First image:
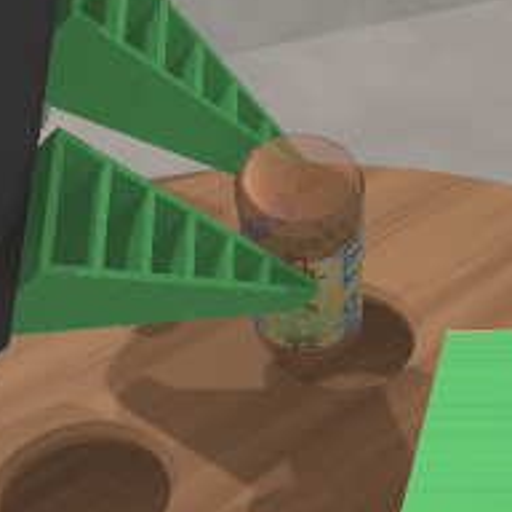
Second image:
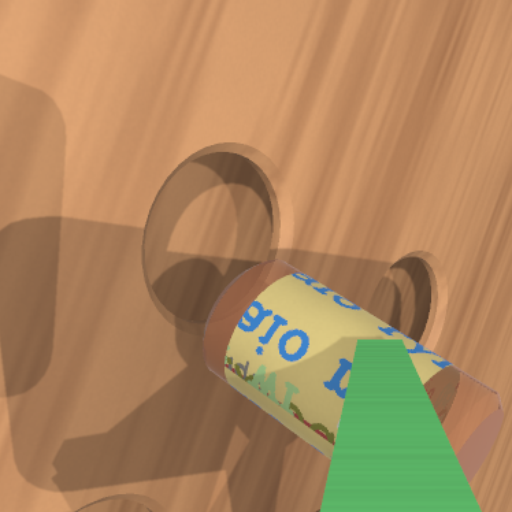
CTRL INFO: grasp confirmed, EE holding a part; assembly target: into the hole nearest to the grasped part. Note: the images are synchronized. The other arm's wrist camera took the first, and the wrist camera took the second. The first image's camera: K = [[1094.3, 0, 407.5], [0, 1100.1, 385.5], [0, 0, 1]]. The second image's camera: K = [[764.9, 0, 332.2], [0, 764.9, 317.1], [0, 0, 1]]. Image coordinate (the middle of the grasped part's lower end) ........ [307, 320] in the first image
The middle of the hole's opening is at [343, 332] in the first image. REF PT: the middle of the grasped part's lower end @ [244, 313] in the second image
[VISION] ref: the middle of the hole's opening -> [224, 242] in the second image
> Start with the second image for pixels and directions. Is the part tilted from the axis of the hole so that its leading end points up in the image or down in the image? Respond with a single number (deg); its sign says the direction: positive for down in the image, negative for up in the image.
-11

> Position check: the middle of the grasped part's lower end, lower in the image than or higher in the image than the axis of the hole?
lower

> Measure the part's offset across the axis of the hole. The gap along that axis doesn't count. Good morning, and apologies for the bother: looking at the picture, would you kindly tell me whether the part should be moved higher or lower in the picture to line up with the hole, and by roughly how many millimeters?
Higher, by 11.4 mm

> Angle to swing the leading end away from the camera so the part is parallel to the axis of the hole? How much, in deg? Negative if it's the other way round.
12

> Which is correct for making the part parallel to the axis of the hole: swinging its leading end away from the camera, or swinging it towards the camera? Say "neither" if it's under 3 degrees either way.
away
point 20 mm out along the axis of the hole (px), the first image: [344, 265]
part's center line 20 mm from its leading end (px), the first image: [304, 268]
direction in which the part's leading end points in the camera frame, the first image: [-0.05, 0.48, 0.88]
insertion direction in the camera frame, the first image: [-0.05, 0.70, 0.71]
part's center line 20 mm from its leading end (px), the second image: [326, 368]
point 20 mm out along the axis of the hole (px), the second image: [298, 265]
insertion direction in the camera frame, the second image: [-0.74, -0.27, 0.62]
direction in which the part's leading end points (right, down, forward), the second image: [-0.76, -0.48, 0.43]
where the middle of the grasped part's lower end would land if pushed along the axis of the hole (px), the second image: [206, 298]
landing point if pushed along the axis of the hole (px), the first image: [308, 356]

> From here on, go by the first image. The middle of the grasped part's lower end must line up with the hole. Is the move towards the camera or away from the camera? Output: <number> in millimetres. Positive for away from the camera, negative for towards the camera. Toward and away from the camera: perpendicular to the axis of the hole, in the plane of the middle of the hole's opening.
7.9

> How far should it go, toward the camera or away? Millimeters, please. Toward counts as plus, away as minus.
-7.9 mm
